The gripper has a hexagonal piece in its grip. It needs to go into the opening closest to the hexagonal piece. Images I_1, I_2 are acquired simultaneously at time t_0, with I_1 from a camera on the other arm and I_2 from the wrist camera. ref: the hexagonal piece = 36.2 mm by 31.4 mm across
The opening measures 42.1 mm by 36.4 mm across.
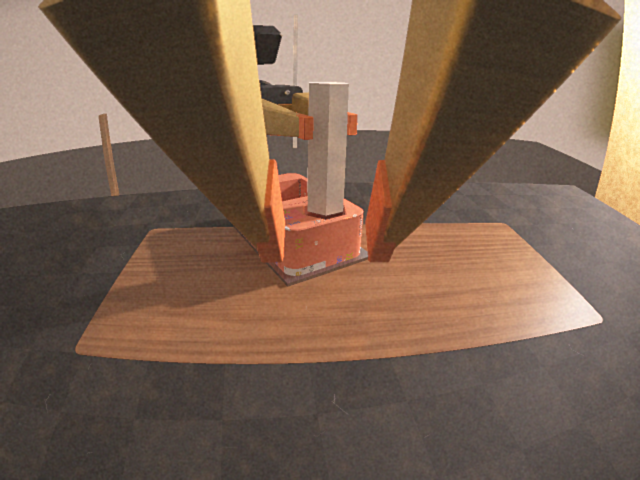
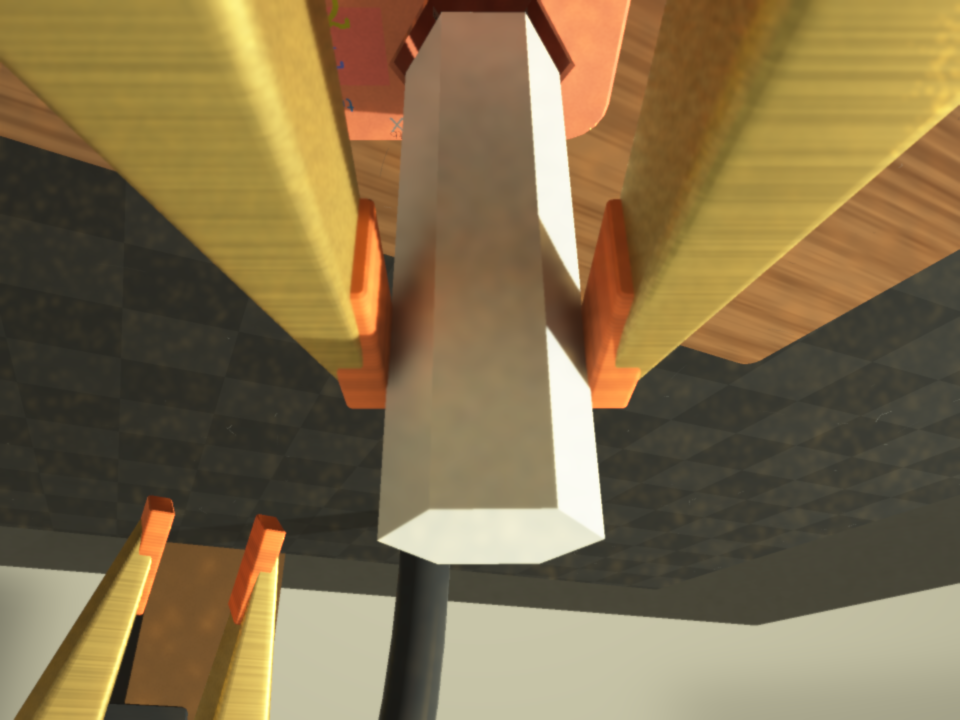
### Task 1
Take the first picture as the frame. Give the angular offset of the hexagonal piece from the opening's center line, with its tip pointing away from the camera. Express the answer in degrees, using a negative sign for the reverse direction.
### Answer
0
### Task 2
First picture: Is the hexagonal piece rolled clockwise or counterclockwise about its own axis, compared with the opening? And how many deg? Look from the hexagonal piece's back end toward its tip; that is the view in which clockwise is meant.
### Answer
0°
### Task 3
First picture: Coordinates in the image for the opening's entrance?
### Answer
[324, 209]
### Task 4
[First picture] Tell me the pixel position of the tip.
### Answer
[324, 207]
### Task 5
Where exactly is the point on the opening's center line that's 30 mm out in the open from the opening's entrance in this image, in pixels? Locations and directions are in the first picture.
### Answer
[325, 178]
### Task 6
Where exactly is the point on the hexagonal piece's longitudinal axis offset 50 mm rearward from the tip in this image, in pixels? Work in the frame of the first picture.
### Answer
[326, 153]
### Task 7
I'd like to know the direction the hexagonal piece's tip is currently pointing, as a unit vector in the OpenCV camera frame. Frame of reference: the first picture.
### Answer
[-0.02, 0.89, 0.46]
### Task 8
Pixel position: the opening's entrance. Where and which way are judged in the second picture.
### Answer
[482, 65]
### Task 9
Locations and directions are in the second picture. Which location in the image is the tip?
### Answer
[482, 73]
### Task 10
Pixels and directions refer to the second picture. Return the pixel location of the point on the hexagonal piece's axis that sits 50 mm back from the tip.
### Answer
[485, 239]
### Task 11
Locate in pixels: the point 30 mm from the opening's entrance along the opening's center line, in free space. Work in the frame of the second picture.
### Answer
[483, 158]
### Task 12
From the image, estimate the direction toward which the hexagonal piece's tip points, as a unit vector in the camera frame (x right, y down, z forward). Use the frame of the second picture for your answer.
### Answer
[-0.01, -0.87, 0.49]
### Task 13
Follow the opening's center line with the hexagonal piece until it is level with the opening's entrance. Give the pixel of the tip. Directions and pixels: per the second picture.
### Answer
[482, 66]
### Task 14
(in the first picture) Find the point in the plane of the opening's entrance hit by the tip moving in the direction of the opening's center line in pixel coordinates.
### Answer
[324, 209]
